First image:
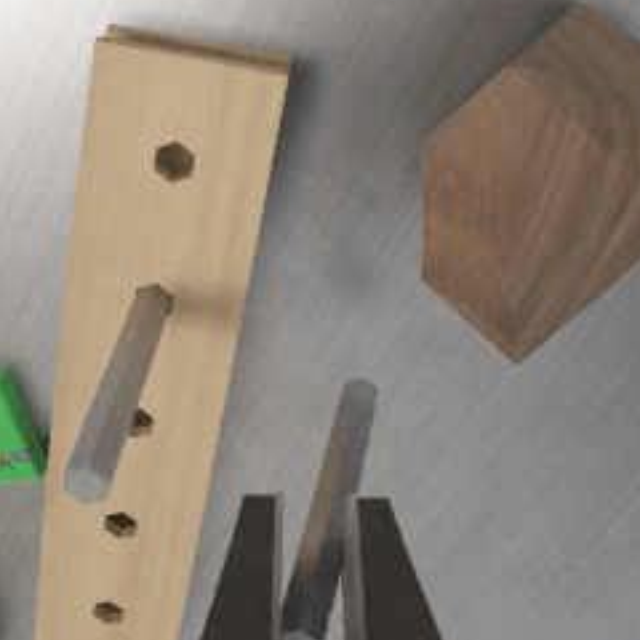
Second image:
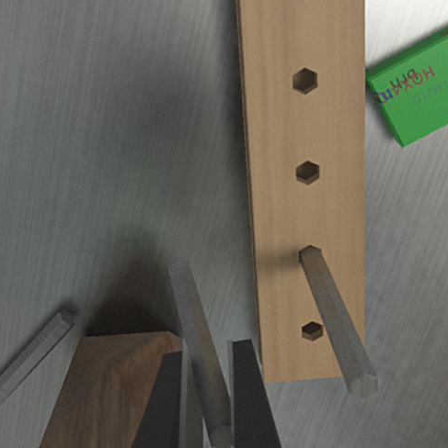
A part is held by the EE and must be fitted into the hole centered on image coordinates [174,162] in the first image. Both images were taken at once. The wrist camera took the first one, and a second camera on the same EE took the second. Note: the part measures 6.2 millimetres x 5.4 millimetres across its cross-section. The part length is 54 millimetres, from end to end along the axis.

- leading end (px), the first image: (361, 392)
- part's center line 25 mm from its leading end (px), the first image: (337, 491)
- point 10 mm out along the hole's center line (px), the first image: (162, 188)
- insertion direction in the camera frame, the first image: [0.10, -0.33, 0.94]
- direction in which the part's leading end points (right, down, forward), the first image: [0.22, -0.31, 0.93]
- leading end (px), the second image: (178, 266)
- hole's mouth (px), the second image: (312, 331)
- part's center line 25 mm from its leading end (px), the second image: (195, 328)
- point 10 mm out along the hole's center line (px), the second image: (321, 356)
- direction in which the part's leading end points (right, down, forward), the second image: [-0.13, -0.30, 0.94]
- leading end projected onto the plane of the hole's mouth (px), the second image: (178, 251)
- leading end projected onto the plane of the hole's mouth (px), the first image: (361, 368)
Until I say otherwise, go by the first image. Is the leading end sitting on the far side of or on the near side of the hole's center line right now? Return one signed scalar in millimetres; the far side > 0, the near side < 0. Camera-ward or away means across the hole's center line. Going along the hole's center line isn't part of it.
29.7
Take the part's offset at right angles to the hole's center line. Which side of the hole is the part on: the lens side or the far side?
the far side
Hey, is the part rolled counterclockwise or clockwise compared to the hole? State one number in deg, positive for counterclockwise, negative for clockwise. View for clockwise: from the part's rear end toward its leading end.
9
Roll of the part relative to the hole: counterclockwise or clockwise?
counterclockwise
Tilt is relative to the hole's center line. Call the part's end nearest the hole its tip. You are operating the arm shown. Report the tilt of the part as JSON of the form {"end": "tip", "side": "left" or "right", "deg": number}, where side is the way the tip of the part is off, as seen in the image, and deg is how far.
{"end": "tip", "side": "right", "deg": 7}
